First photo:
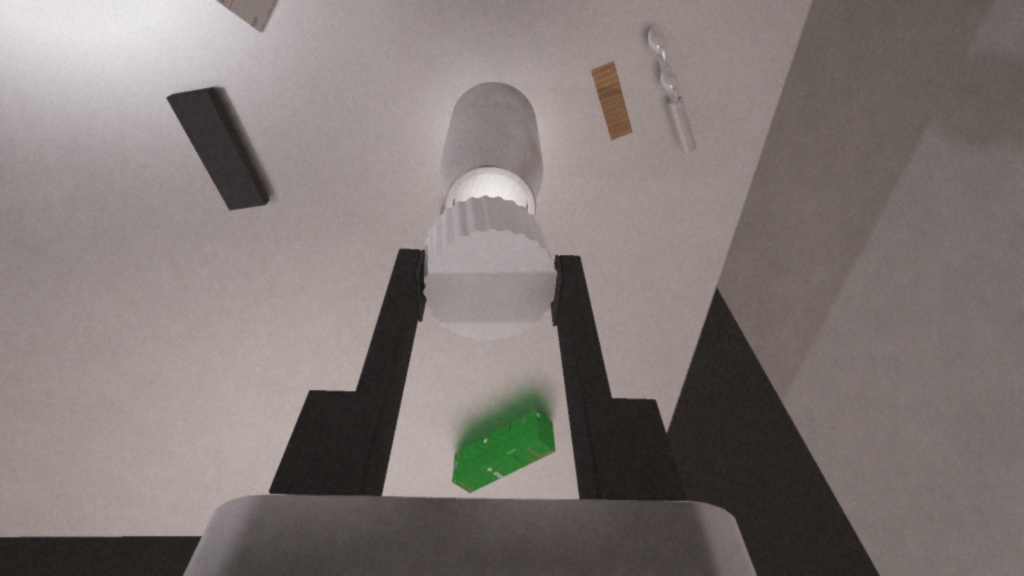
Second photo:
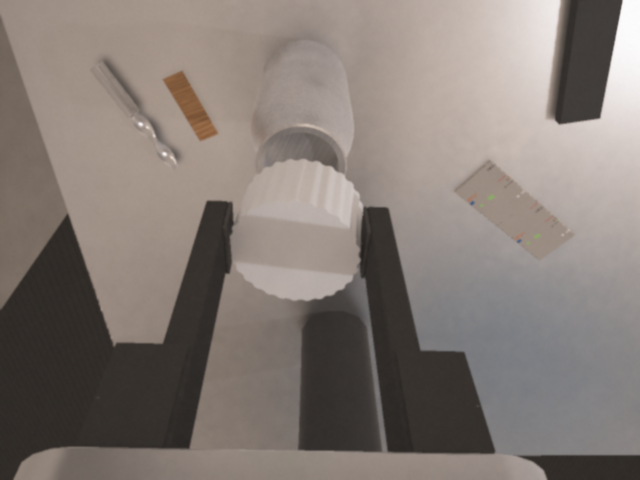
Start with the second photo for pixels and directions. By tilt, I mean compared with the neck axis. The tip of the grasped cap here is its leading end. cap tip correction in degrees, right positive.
-6.3
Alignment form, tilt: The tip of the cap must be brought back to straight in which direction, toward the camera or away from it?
The tip must be brought back 2.8° away from the camera.
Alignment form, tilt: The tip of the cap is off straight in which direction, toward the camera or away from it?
The tip is off straight by 2.8° toward the camera.
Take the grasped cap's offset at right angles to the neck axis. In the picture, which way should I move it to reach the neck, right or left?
left
